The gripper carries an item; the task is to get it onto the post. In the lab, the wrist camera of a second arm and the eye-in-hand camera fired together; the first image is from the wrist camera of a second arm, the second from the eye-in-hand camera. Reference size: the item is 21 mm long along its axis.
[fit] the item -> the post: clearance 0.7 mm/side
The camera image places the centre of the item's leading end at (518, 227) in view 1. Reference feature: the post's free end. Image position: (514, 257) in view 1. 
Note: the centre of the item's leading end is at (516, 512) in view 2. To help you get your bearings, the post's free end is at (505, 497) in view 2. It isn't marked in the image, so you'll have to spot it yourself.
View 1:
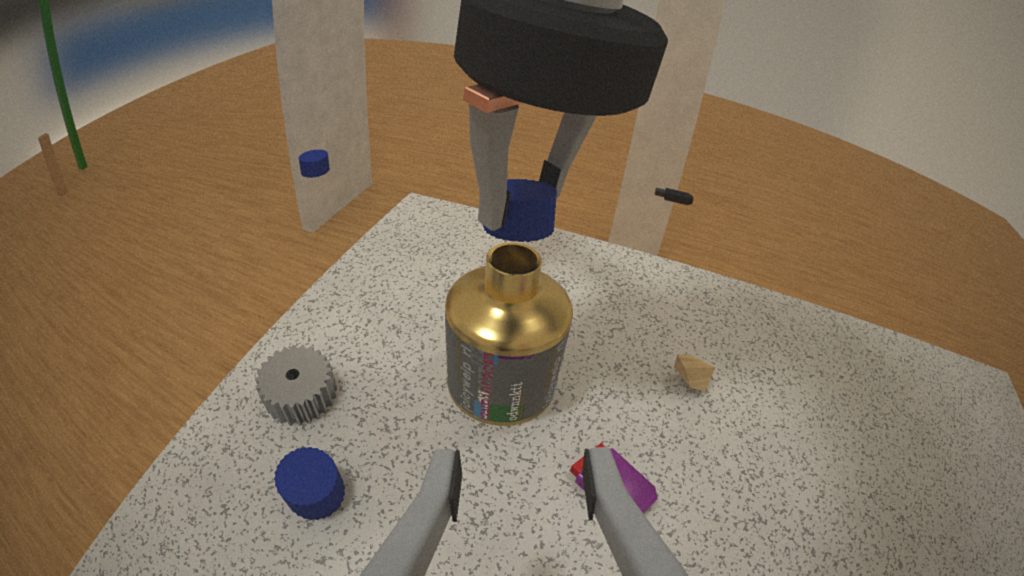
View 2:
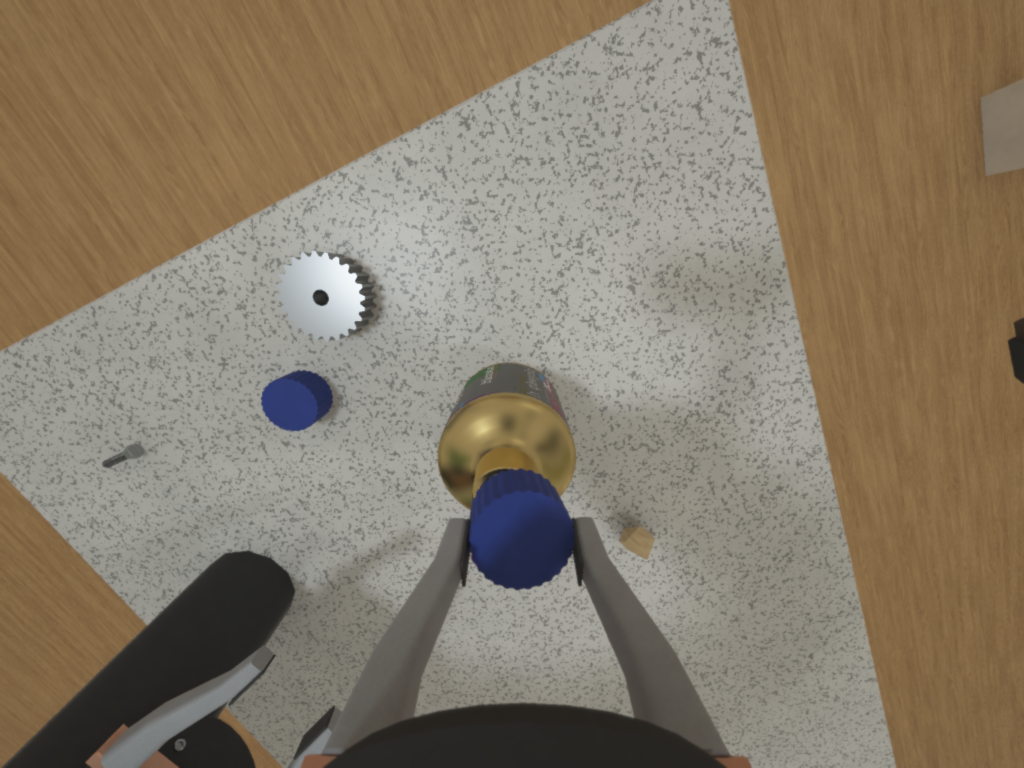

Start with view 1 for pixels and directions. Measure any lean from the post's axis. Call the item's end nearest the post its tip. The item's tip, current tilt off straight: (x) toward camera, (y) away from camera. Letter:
x

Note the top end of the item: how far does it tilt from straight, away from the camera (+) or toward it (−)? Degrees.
10.3°

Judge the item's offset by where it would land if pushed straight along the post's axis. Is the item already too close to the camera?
No

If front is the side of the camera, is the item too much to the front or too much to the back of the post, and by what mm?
Too much to the back, 5.7 mm.
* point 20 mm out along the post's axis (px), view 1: (517, 225)
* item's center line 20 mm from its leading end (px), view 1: (520, 190)
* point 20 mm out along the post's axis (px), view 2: (503, 527)
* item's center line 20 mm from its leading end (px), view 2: (522, 540)
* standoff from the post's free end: 15.0 mm
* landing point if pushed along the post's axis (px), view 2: (516, 490)
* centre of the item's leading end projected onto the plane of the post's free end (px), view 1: (516, 251)
